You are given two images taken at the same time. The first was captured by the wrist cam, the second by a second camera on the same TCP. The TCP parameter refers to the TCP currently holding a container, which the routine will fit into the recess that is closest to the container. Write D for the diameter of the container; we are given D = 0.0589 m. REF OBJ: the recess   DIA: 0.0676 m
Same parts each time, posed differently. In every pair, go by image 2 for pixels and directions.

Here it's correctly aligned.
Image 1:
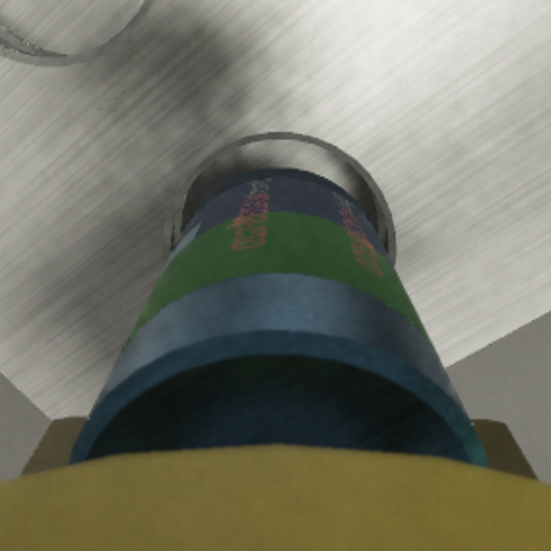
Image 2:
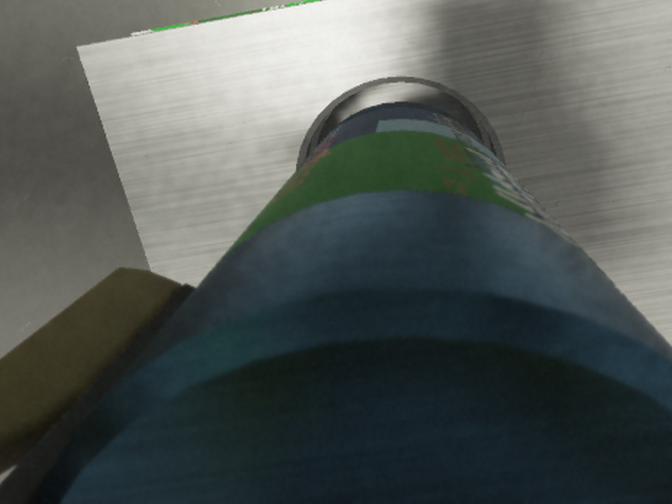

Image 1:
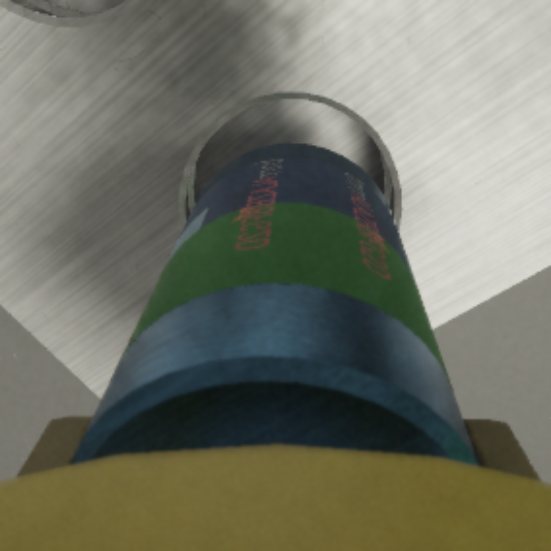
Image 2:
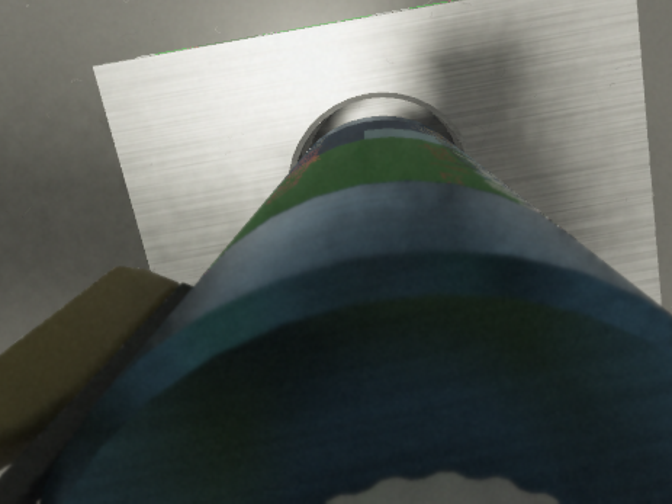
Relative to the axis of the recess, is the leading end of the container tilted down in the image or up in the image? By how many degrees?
1 deg up
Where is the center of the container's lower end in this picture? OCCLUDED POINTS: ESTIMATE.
(383,209)
